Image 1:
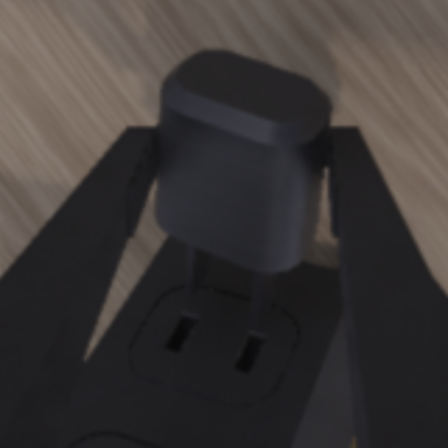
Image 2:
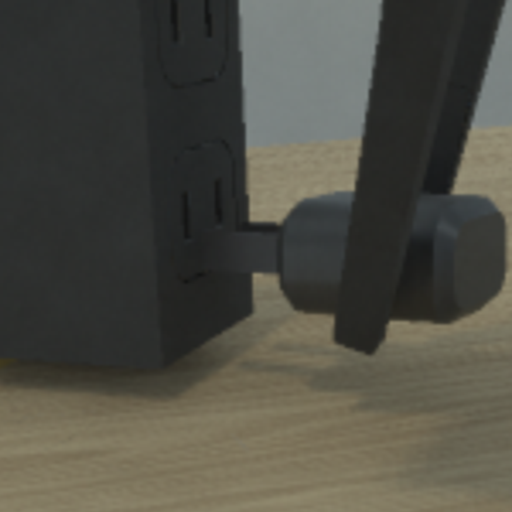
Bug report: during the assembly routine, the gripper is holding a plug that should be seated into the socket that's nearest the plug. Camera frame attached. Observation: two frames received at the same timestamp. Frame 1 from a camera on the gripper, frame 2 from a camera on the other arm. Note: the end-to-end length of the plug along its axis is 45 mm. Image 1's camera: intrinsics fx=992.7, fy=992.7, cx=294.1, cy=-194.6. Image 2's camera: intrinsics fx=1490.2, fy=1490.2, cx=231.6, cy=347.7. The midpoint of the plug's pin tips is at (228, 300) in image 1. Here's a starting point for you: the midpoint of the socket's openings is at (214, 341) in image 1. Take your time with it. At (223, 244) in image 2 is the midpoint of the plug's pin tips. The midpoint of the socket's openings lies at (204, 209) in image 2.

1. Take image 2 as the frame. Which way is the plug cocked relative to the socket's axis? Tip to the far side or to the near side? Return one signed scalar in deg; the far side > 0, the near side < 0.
6
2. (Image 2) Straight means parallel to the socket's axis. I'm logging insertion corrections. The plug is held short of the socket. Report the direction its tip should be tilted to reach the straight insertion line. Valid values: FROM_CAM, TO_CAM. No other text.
TO_CAM
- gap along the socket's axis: 3.2 mm
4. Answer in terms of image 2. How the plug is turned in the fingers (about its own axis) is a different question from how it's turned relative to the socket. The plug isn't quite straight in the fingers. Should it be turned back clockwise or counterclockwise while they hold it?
It should be turned back counterclockwise, 23 degrees.
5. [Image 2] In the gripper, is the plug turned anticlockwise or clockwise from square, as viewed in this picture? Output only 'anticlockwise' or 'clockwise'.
clockwise
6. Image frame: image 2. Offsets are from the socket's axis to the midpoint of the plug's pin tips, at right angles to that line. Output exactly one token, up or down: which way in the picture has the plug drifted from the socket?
down
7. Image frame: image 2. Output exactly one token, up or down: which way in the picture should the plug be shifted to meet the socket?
up
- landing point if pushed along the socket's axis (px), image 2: (205, 244)
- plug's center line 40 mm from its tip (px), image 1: (245, 110)
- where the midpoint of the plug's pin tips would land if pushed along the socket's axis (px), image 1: (228, 315)
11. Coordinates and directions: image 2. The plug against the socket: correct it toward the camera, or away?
toward the camera
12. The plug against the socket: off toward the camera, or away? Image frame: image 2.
away
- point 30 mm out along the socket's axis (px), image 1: (208, 194)
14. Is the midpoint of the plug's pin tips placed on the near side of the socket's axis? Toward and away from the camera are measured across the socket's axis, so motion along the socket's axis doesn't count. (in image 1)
no
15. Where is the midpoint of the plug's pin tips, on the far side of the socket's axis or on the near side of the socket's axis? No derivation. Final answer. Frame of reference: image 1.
far side
